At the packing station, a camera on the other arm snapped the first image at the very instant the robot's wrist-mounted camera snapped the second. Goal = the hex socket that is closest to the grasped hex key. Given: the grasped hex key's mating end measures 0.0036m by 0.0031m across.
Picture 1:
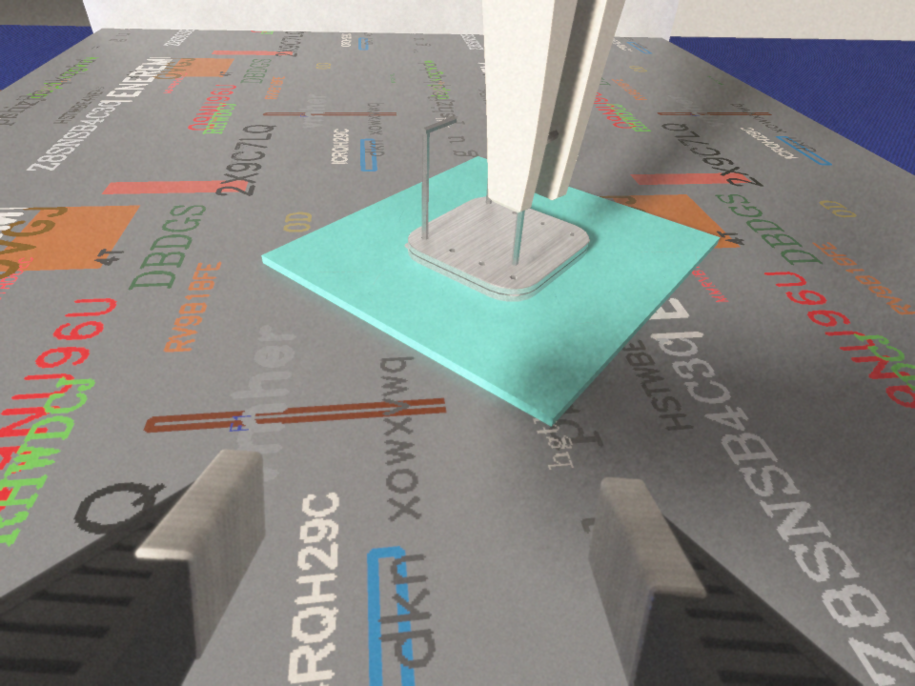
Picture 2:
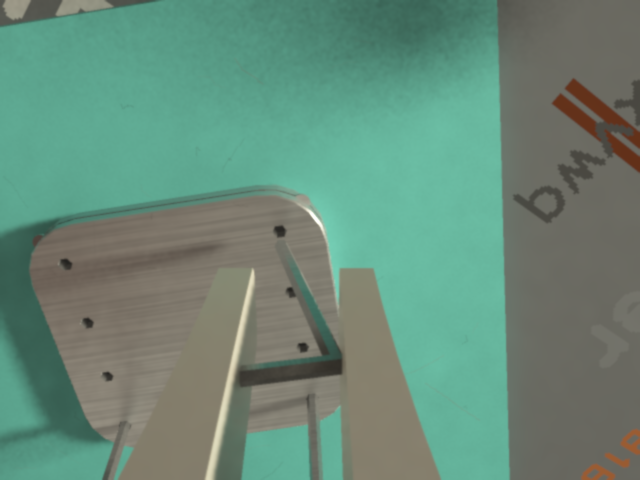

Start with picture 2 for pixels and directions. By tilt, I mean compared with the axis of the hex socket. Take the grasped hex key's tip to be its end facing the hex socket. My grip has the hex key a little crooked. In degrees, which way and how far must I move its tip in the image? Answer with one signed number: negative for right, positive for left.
-9°
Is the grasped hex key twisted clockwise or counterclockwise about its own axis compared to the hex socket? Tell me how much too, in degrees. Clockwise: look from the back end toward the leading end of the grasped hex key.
clockwise, 8 deg
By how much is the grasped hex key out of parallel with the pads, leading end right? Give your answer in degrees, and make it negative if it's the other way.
-12
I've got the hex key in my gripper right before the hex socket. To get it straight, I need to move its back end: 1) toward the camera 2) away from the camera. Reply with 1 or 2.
2
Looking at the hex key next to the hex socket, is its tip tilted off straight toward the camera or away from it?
Its tip is tilted off away from the camera.
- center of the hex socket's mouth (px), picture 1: [513, 277]
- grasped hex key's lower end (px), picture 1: [514, 263]
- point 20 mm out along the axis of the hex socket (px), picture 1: [518, 242]
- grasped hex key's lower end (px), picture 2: [281, 245]
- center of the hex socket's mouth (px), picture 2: [279, 231]
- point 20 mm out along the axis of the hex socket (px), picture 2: [278, 267]
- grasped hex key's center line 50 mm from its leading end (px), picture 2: [321, 331]
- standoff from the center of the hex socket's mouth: 8.2 mm
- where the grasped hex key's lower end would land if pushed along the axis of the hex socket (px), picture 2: [281, 231]
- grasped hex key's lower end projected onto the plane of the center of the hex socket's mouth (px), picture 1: [512, 277]
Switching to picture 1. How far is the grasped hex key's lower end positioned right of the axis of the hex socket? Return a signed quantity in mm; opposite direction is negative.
-0.4
